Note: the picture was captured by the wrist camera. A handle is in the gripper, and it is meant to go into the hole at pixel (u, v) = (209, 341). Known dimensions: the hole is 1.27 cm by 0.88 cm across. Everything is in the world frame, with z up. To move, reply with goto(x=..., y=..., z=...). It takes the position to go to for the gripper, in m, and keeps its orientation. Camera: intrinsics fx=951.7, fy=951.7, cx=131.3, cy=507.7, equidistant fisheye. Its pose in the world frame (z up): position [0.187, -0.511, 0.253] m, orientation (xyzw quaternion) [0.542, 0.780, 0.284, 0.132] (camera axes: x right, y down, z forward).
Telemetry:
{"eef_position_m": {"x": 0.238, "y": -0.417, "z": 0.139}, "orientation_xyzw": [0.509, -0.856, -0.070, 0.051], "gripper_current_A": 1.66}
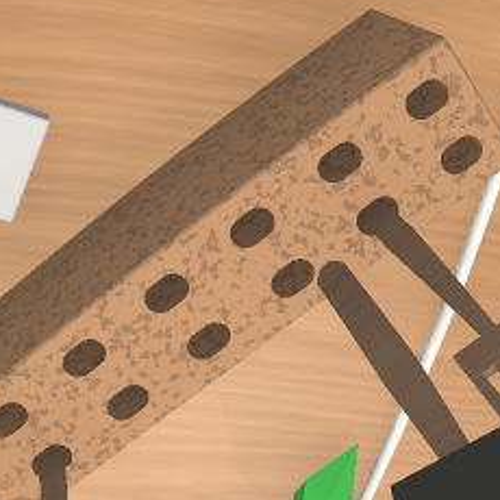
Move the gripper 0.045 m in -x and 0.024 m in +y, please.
goto(x=0.193, y=-0.393, z=0.139)
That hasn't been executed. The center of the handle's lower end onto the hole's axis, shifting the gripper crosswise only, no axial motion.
goto(x=0.275, y=-0.428, z=0.139)
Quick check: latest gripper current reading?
1.66 A
